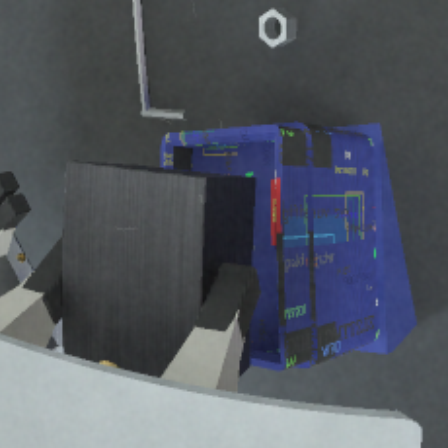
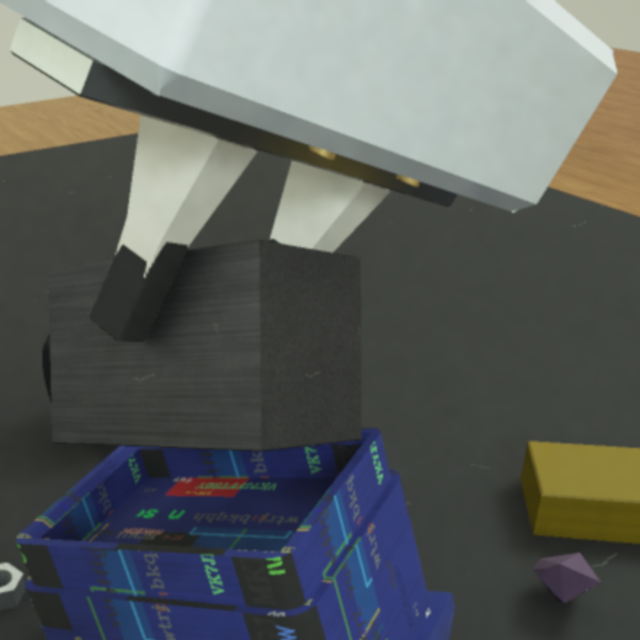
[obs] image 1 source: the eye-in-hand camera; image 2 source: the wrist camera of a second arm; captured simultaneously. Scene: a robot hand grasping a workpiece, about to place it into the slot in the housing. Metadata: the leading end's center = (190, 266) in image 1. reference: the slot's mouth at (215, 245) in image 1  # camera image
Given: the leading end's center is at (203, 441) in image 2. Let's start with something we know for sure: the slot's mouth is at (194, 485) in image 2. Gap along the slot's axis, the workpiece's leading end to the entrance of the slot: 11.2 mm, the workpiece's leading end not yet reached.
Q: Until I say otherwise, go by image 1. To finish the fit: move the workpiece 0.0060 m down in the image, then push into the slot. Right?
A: No. That move goes the wrong way. Swing the workpiece's back end 5.6° up in the image and 24.1° away from the camera, pivoting on its leading end. Turn it 5.1° counterclockwise, as seen from its back end. Shift the workpiece 0.0060 m up in the image. Then push it straight in.
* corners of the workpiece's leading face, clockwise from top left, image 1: (138, 165), (256, 177), (250, 366), (133, 344)
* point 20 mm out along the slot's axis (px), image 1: (167, 247)
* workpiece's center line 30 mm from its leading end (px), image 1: (145, 282)
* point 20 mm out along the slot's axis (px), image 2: (169, 408)
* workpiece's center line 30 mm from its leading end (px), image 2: (201, 307)
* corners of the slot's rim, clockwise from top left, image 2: (33, 533), (136, 442), (360, 436), (275, 545)
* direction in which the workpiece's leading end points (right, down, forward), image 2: [0.02, 1.00, 0.06]
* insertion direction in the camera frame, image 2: [0.30, 0.89, 0.35]
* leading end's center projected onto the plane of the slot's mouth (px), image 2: (217, 485)
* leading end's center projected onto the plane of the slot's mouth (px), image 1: (216, 264)
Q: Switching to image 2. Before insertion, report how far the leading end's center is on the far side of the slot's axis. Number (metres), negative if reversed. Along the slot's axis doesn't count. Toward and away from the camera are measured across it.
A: -0.0034
